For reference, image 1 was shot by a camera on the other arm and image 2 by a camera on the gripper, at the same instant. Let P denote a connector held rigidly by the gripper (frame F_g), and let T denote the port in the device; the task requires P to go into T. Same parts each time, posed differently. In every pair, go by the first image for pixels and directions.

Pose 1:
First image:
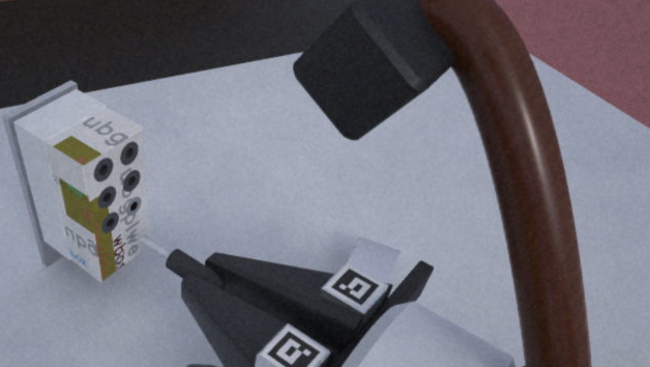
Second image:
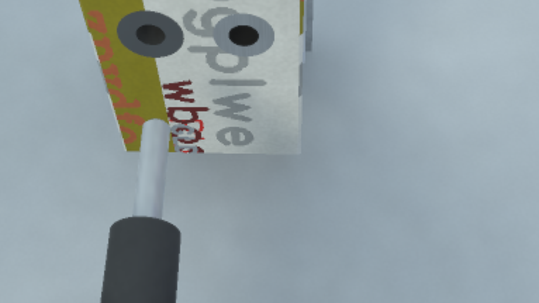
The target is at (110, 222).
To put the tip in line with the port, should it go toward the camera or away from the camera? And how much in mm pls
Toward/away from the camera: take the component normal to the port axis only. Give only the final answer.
Toward, 2 mm

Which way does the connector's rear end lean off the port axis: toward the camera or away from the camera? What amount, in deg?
Away, 2 deg

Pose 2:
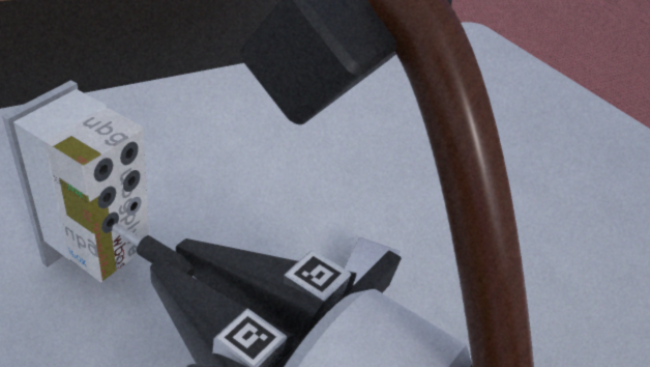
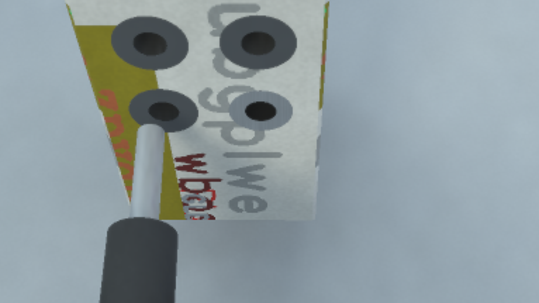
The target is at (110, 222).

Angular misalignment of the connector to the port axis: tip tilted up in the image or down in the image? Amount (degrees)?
Down, 2 deg

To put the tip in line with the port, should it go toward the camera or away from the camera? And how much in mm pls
Away, 2 mm

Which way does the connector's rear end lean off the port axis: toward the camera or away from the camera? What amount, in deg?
0 deg

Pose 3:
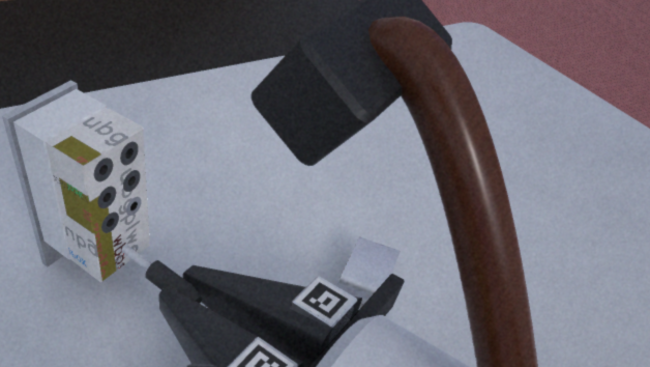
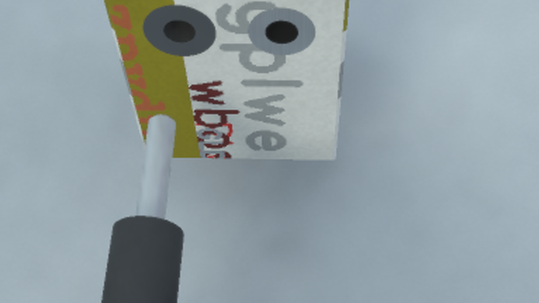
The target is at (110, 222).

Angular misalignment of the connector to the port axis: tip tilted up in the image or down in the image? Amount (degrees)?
Up, 2 deg

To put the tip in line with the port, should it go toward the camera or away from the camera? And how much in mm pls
Toward, 5 mm

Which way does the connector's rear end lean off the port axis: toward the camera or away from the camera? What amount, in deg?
Away, 2 deg

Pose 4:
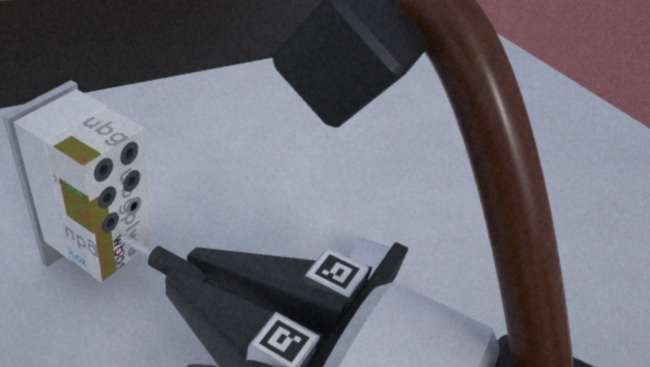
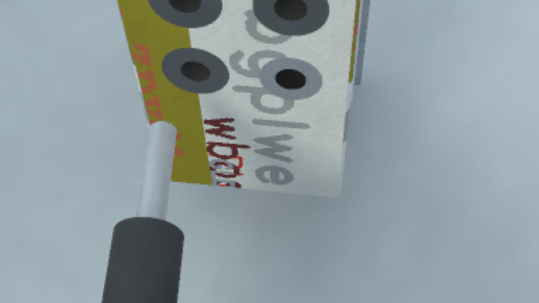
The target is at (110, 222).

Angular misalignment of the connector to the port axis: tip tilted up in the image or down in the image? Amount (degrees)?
Down, 4 deg

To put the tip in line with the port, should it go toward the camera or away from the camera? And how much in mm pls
Away, 1 mm

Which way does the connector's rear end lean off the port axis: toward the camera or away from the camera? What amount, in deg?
Away, 3 deg

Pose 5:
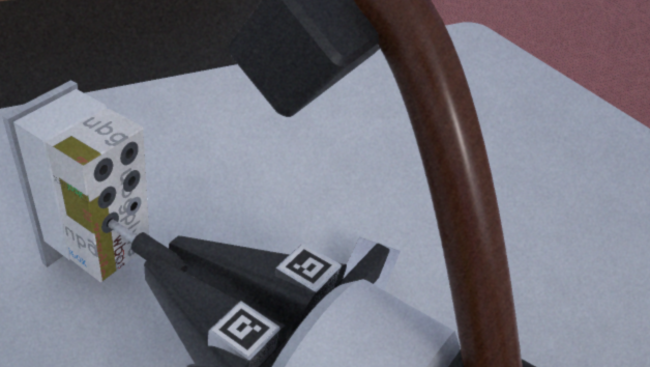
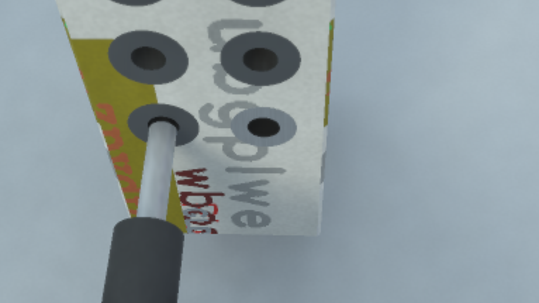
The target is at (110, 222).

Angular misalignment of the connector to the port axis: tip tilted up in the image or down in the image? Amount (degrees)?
0 deg

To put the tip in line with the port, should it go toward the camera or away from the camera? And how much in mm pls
0 mm

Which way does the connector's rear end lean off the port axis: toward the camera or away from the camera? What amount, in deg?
0 deg
